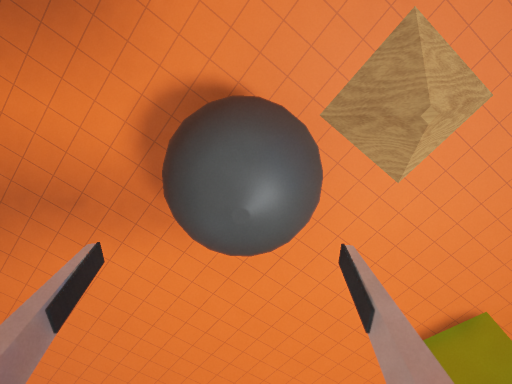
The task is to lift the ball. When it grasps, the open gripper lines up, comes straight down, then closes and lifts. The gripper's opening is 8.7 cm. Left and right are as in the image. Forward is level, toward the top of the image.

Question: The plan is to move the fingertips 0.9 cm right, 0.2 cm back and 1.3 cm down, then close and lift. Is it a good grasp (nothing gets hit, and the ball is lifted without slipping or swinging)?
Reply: No

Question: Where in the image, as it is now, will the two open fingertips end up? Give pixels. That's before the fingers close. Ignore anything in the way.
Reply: (139, 235) and (352, 236)

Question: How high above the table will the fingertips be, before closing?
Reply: 2.4 cm

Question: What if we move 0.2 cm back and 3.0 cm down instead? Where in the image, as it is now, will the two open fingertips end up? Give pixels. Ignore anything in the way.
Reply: (132, 215) and (322, 216)

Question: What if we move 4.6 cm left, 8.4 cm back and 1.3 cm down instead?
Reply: (59, 369) and (227, 369)
